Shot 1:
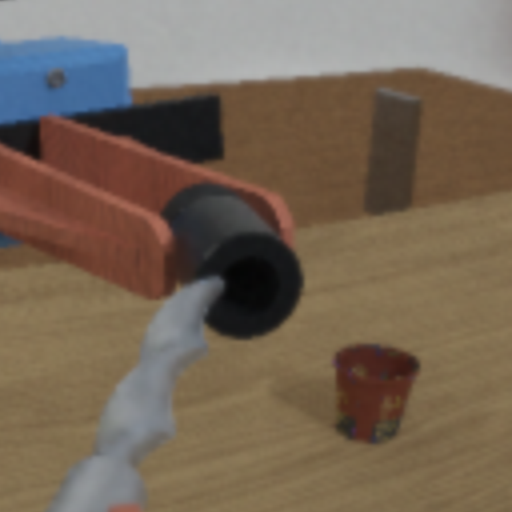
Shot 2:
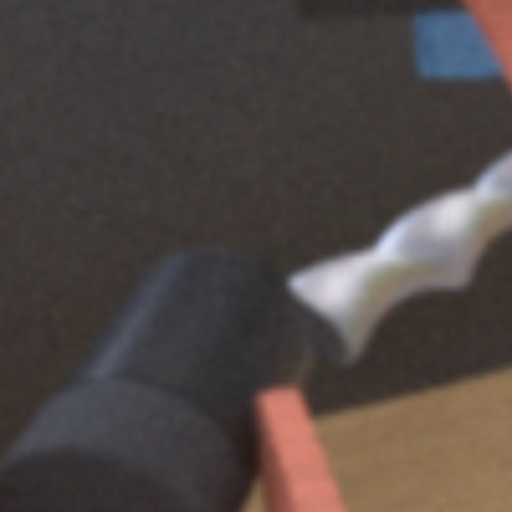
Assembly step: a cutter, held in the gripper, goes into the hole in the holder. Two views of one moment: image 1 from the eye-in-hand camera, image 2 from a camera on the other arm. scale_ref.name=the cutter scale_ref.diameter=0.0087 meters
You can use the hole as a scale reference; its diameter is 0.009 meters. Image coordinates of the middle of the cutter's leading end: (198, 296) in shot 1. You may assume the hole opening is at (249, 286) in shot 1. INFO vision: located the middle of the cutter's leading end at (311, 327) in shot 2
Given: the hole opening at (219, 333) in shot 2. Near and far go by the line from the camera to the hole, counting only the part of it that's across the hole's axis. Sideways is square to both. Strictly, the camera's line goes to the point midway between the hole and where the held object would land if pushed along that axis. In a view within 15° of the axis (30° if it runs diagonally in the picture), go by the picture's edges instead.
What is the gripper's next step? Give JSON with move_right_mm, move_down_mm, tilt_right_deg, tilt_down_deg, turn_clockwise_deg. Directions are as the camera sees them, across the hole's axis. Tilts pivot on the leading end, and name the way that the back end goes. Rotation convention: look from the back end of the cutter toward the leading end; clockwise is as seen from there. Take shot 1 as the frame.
{"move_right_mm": 7.6, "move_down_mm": -0.6, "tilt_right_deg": 20, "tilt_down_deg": -6, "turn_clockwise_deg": 0}
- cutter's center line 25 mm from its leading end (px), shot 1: (161, 375)
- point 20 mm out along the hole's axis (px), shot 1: (283, 331)
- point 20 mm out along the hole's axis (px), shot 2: (268, 245)
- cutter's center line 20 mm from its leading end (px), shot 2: (421, 259)
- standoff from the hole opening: 1.6 mm
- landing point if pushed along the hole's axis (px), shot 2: (308, 335)
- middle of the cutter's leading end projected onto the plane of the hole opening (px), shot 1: (196, 293)
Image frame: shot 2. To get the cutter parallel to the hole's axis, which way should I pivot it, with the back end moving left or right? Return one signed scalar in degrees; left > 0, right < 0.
20
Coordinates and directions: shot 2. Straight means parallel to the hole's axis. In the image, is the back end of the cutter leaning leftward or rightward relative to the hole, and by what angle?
Rightward, 20°
